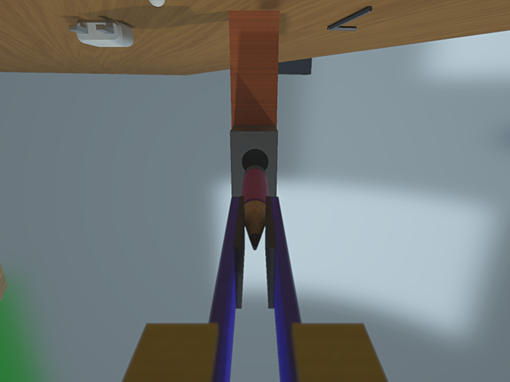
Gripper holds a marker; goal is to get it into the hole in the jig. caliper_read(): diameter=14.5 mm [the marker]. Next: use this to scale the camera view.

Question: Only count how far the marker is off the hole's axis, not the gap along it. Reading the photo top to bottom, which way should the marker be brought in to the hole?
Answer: Toward the top
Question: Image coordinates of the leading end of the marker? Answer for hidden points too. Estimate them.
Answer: [255, 175]
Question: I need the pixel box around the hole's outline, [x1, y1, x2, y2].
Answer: [241, 149, 268, 174]
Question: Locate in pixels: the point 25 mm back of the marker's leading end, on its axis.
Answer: [255, 188]
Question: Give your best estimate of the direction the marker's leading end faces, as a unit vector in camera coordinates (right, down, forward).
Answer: [0.00, -0.32, 0.95]
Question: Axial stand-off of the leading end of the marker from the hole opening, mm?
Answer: Hard to tell from nearly end-on: roughly 15 to 38 mm. A look from the side would settle it.
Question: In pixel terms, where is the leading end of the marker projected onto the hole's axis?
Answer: [255, 172]
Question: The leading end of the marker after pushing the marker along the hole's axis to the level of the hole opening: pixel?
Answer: [255, 165]
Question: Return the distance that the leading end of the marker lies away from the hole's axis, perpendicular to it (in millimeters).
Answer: 2
